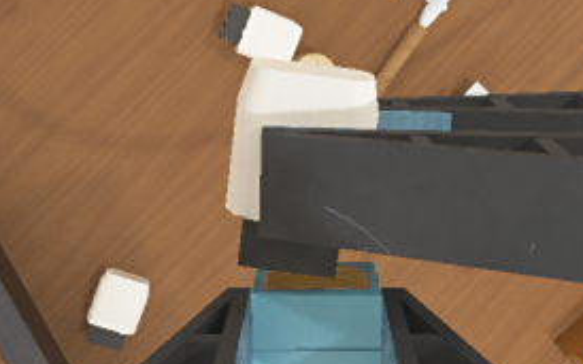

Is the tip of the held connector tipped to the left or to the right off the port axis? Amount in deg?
7.5° left
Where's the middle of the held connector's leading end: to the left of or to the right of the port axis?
Left
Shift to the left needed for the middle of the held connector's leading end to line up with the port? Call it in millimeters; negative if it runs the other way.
-5.3
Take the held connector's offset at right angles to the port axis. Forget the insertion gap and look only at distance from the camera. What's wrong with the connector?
Too close to the camera.
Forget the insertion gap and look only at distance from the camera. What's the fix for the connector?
Move it away from the camera.
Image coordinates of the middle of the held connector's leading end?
[287, 262]
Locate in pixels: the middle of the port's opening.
[316, 276]
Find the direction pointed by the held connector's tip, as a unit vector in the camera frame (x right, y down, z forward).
[-0.13, 0.96, 0.25]
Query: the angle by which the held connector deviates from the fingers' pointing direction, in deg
84.6
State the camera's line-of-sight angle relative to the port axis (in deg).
66.5
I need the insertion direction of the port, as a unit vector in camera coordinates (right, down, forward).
[0.00, 0.97, 0.25]
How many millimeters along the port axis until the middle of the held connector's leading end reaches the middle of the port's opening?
3.9 mm
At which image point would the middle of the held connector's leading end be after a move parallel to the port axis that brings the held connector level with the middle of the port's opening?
[287, 283]
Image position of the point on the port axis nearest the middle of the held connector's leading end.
[316, 257]
